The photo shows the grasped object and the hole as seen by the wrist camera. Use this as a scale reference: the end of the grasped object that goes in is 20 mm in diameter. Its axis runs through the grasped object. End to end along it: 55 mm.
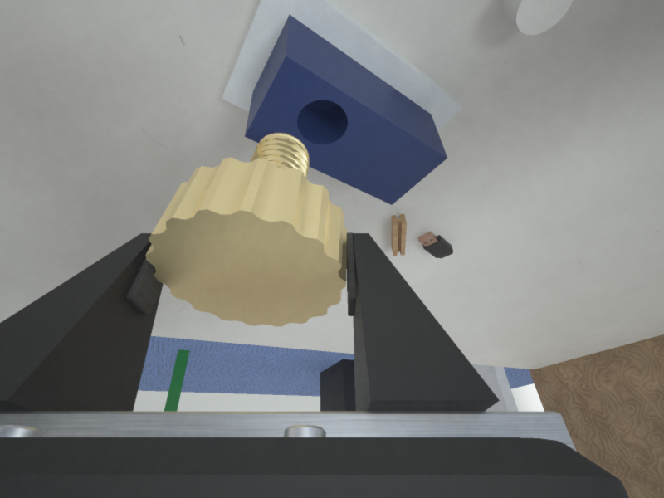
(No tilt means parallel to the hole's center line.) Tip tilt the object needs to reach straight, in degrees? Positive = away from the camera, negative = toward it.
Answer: -7°
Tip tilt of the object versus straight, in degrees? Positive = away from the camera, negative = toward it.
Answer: +7°
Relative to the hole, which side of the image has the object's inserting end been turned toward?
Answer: Right
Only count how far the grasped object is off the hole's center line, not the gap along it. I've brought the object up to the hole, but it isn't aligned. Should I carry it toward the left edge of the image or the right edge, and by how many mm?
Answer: The right edge, 14.8 mm
